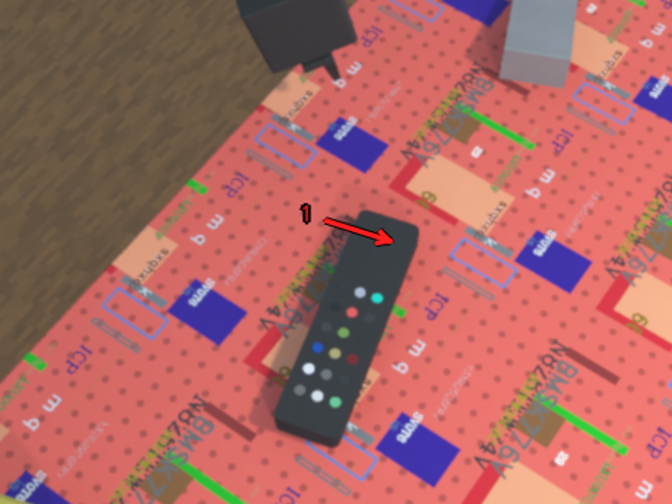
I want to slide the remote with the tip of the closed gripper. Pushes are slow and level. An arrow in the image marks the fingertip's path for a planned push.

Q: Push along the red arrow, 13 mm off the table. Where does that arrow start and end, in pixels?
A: From (326, 220) to (389, 240)

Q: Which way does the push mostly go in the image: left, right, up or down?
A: right

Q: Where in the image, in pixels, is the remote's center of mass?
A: (349, 323)

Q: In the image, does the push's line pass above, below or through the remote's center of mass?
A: Above it

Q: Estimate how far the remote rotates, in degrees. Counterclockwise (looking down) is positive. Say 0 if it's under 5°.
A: -16
